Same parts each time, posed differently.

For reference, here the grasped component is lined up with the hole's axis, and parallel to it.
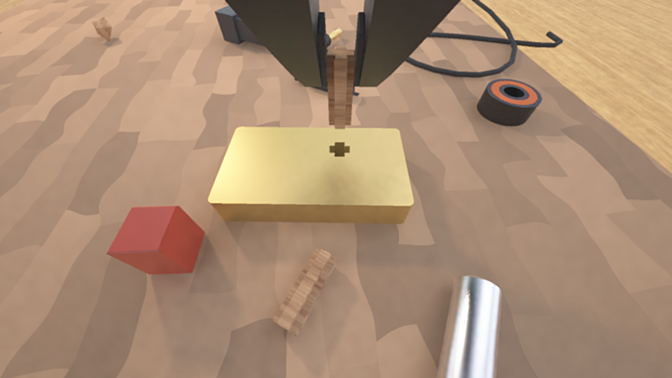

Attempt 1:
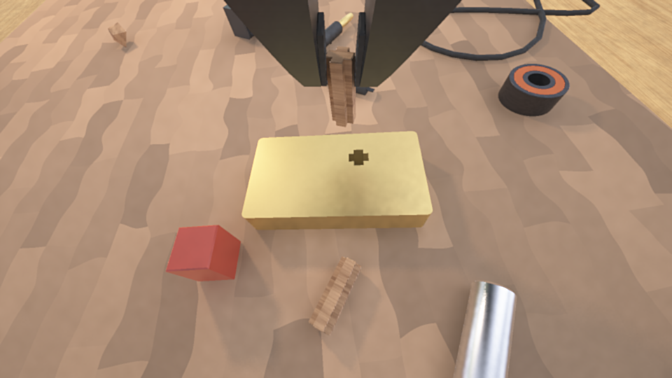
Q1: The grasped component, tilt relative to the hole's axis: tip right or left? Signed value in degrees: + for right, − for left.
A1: 0

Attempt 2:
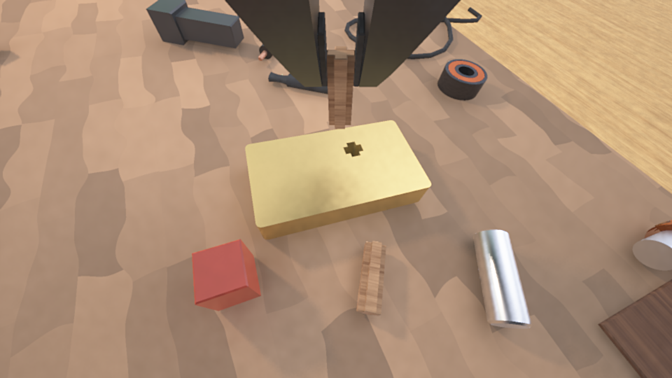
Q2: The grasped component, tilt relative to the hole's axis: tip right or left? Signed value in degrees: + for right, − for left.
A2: 5

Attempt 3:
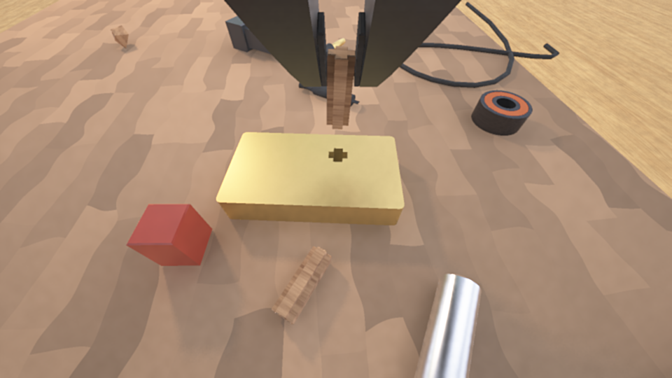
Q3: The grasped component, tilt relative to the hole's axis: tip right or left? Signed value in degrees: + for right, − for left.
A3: -3

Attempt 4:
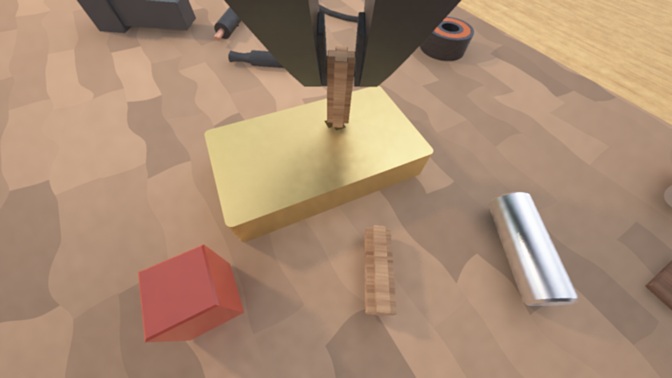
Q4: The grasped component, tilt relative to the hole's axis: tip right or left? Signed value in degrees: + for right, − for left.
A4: 0

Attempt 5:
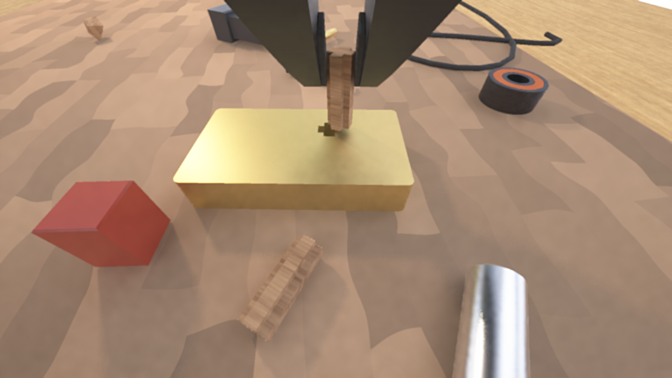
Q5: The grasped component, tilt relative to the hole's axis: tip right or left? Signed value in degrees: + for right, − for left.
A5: 0

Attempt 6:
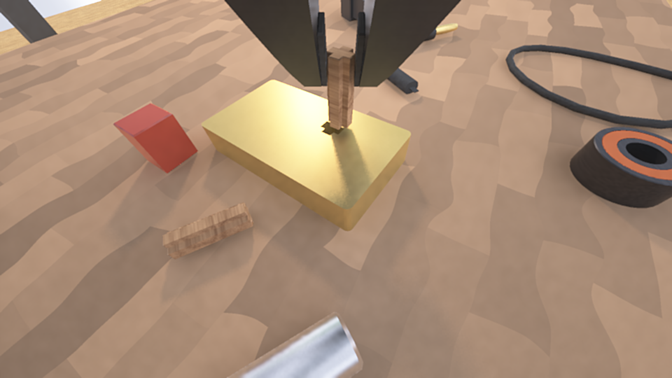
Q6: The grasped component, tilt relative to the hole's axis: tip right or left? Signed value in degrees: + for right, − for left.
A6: -3

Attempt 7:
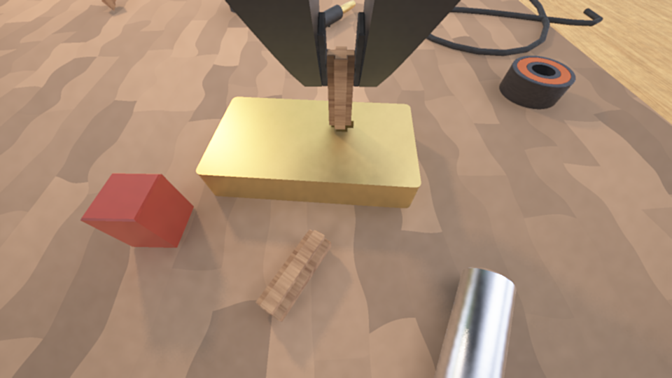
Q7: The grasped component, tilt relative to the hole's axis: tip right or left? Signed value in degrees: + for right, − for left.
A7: 0
